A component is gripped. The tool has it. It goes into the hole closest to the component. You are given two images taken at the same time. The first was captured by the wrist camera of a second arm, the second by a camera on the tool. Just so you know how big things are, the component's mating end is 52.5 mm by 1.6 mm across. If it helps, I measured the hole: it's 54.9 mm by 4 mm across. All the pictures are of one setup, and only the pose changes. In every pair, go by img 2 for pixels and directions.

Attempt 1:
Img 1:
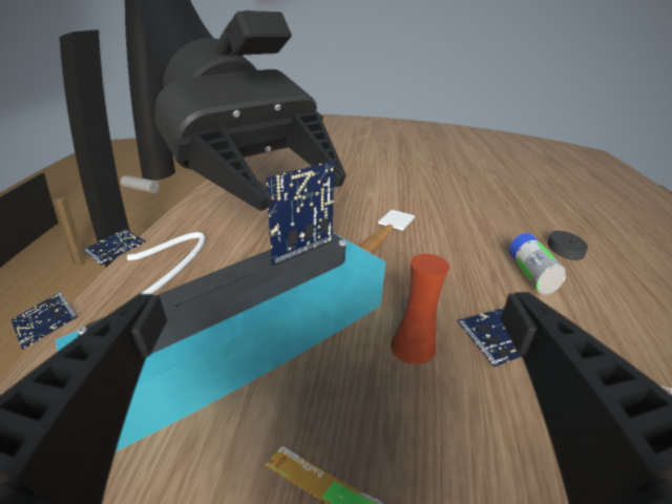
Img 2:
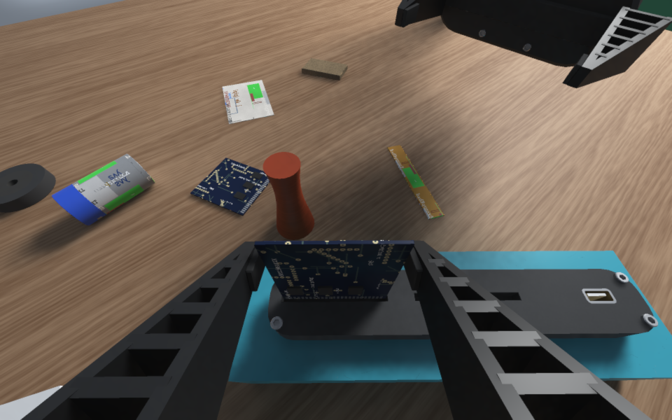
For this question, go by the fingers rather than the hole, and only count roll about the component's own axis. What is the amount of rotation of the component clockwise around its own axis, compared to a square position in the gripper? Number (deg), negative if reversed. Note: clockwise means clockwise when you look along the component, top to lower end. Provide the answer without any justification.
0
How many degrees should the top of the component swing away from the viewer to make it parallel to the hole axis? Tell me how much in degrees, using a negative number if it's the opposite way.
0
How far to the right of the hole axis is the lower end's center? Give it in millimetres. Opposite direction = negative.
0

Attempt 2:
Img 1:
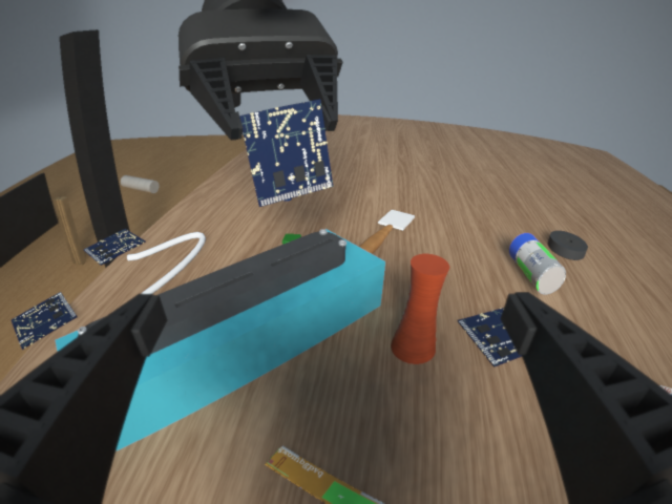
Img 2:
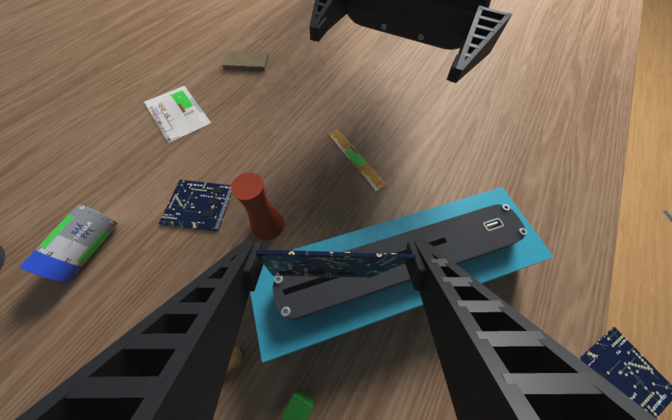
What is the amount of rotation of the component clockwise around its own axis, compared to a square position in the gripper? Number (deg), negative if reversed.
1
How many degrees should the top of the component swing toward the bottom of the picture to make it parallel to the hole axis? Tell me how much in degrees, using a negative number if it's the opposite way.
-7
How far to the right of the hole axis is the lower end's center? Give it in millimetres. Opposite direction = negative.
2
